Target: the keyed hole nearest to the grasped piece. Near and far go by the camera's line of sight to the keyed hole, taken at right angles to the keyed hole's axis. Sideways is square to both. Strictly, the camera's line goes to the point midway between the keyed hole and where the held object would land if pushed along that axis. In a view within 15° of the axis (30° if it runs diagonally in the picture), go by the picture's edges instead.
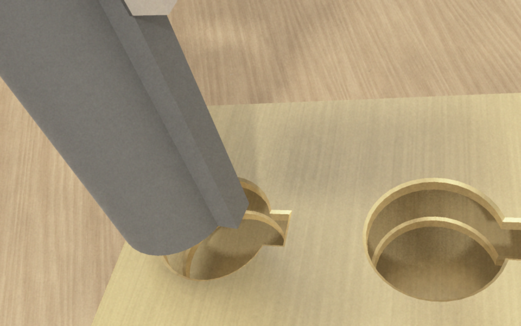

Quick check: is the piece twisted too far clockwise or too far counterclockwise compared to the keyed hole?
clockwise
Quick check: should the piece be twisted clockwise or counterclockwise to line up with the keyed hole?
counterclockwise
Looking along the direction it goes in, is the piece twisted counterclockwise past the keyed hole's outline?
No.
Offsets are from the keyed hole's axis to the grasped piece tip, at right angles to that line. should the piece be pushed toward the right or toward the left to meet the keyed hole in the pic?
toward the right
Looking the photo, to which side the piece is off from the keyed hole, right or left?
Left
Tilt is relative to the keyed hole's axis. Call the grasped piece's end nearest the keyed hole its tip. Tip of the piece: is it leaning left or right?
Left.
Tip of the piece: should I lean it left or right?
Right.
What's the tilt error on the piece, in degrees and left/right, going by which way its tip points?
3° left
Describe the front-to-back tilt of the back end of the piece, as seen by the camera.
Leaning away from the camera
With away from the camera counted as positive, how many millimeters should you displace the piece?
-5.0 mm
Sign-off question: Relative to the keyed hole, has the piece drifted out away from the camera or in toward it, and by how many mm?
Out away from the camera, 5.0 mm
